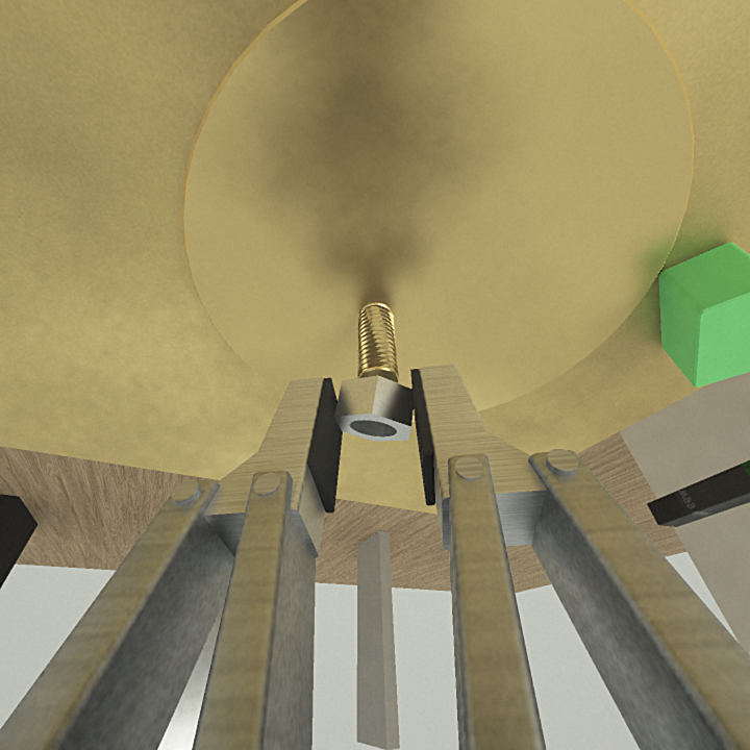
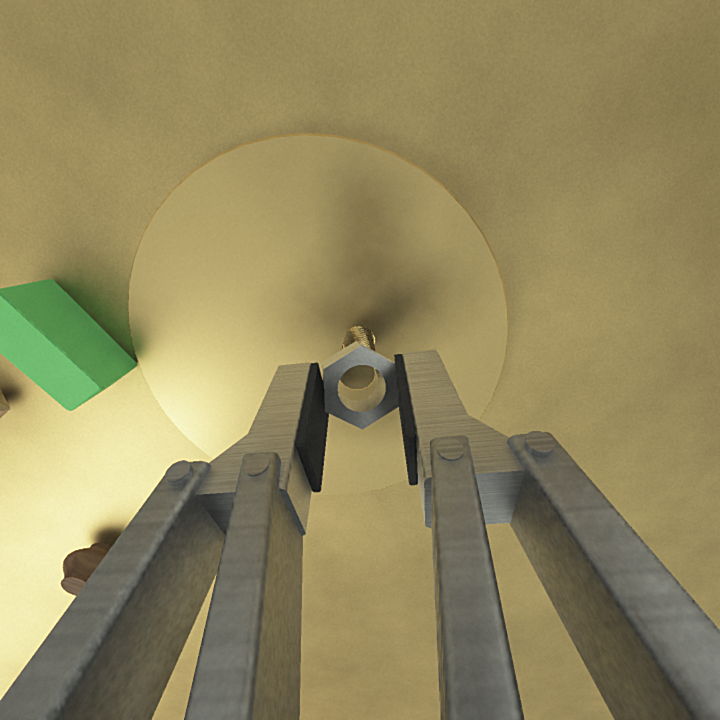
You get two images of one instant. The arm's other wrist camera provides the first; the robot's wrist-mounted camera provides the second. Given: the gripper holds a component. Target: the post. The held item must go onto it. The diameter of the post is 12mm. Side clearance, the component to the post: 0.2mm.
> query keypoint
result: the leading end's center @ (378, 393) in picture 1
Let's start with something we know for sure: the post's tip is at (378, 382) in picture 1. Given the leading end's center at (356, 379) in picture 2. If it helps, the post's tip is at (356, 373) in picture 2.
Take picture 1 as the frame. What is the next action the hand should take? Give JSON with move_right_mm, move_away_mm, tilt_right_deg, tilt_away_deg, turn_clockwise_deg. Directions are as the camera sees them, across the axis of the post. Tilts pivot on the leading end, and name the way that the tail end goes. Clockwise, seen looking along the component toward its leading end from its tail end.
{"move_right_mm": 0.1, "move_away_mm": 0.0, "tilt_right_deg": 10, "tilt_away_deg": -13, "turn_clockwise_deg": 0}
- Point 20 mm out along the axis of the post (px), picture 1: (381, 445)
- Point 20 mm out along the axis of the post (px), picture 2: (353, 409)
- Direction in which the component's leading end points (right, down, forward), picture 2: [-0.15, -0.17, 0.97]
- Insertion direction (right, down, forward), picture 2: [0.03, -0.40, 0.92]
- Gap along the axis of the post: 4 mm
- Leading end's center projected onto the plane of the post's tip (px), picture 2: (357, 373)
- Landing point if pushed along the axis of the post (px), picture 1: (378, 382)
